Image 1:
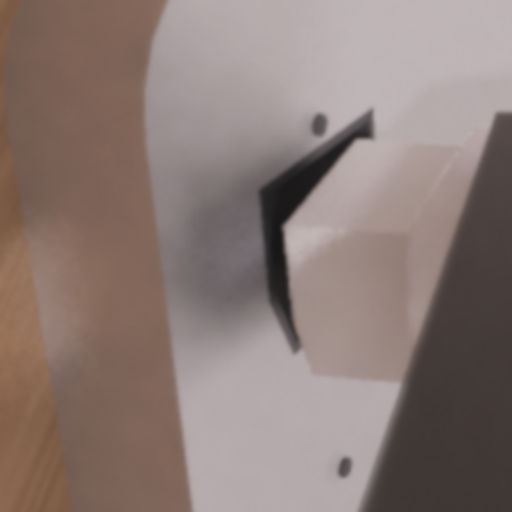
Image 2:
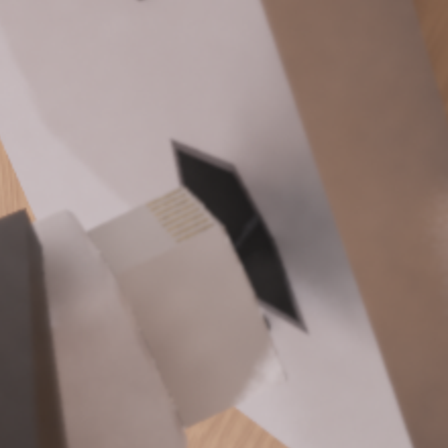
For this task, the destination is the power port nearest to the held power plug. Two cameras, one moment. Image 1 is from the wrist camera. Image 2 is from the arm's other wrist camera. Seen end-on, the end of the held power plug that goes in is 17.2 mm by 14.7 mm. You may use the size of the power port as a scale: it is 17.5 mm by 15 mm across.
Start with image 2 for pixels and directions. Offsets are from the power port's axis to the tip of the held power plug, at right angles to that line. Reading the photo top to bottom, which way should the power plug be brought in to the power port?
Toward the top
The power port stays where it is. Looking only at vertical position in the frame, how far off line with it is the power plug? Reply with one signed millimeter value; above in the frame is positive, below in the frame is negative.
-3.6 mm
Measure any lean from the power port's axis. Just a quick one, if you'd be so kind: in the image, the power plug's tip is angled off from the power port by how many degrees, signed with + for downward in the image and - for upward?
+4°
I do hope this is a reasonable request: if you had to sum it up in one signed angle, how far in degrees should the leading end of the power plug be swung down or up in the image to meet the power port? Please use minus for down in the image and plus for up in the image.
+4°
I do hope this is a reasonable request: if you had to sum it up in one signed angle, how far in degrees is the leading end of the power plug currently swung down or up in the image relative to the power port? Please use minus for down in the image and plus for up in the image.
-4°
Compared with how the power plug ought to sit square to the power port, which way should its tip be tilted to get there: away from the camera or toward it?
Away from the camera
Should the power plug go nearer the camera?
No
